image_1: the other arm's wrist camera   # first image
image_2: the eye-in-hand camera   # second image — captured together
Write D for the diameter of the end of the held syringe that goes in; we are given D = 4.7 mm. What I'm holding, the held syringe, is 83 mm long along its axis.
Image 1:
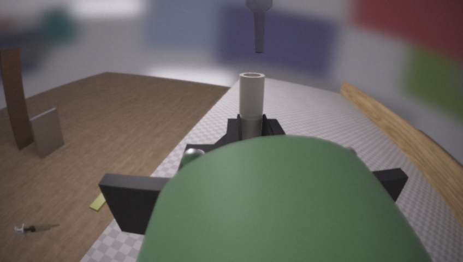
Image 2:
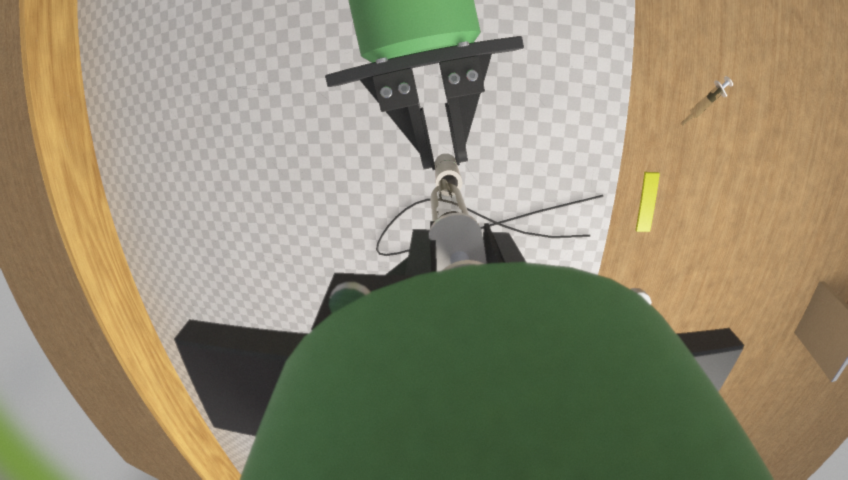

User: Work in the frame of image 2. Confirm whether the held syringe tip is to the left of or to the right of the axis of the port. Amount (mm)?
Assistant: left, 2.5 mm
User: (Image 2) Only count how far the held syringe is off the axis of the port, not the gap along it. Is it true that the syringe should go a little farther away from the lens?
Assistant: Yes
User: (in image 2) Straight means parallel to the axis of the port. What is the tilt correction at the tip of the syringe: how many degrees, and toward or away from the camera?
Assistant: 2° toward the camera
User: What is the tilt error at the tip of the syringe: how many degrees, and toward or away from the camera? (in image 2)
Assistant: 2° away from the camera
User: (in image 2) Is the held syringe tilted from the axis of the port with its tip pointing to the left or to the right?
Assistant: left
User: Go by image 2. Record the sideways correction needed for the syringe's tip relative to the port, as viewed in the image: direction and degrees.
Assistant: Right, 2°
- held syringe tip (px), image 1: (259, 52)
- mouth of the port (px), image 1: (252, 74)
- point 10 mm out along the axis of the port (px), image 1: (252, 52)
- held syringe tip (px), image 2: (442, 183)
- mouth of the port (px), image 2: (449, 183)
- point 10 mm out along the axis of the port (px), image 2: (450, 190)
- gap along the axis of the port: 10.4 mm
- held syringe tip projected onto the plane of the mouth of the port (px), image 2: (442, 176)
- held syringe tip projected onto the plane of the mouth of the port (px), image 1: (258, 76)
